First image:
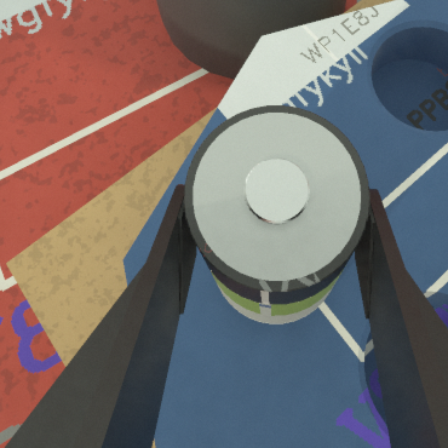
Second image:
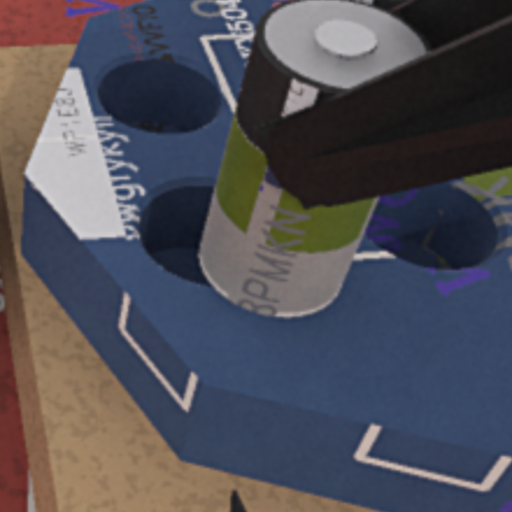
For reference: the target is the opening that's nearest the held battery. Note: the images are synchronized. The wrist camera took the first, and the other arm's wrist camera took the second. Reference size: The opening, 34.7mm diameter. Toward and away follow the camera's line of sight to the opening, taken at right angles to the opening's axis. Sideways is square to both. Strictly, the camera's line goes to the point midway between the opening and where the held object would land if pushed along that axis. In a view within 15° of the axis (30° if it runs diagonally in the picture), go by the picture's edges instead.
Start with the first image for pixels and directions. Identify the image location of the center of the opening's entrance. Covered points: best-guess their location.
(289, 190)
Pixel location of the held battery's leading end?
(275, 253)
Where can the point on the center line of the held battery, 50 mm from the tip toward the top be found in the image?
(276, 206)
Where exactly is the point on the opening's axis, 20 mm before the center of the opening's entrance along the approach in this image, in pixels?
(290, 168)
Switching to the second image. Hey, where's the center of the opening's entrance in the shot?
(210, 228)
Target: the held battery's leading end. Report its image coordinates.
(269, 264)
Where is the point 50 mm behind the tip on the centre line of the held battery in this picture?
(328, 89)
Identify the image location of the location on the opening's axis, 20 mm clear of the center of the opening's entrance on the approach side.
(226, 166)
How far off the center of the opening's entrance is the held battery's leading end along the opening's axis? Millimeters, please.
1 mm
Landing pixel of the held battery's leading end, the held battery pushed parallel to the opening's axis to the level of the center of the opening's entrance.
(269, 266)
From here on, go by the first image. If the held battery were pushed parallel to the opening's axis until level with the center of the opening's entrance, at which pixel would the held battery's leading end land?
(275, 254)
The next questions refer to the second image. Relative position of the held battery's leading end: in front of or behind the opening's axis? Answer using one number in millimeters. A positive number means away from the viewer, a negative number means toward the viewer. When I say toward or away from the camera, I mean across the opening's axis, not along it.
-7
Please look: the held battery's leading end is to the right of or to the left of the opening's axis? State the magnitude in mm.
right, 15 mm
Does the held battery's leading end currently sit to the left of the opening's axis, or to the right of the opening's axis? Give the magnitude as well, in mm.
right, 15 mm
